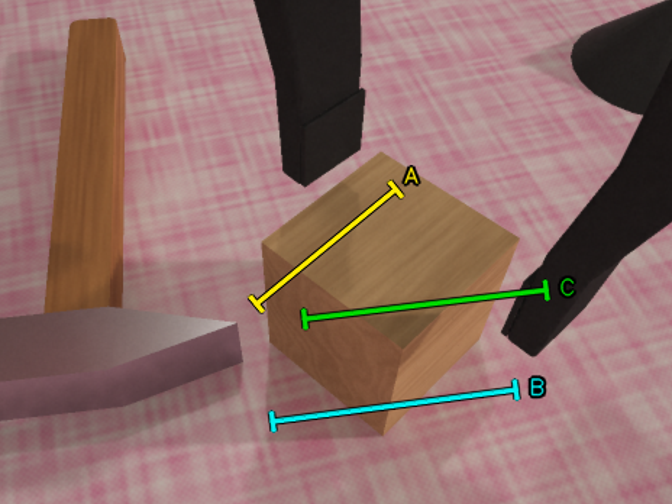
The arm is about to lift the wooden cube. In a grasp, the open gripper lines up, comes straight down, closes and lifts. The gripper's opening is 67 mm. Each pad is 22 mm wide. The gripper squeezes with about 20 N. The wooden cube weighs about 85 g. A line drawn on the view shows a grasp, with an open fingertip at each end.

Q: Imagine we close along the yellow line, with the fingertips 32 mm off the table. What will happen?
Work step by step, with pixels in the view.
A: Open fingertips: (256, 303) and (395, 189)
Way in: clear.
The fingers overlap it by 20 mm from their tips.
Width at the pads: 51 mm
Once gripped, the pads press on it head-on.
Weight: about 85 g
Center of mass: (381, 295), 22 mm horizontally from the middle of where it's gripped
The pads can hold that.
Answer: It's held firmly, and lifts cleanly.
